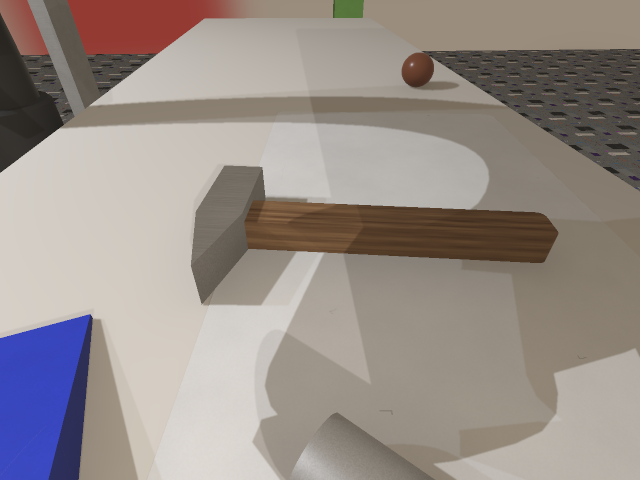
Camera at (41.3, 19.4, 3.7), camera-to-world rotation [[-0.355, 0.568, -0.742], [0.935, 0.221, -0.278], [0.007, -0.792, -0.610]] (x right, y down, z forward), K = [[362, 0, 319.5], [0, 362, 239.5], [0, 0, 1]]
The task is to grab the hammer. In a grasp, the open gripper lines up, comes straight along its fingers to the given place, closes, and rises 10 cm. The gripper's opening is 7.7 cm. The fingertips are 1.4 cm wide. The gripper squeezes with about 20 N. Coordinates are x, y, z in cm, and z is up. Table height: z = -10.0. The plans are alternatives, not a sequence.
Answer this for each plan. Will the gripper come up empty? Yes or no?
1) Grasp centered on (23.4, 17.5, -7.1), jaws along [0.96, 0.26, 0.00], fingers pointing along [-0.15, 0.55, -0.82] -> Yes
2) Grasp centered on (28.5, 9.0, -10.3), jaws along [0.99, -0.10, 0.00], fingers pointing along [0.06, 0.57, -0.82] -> Yes
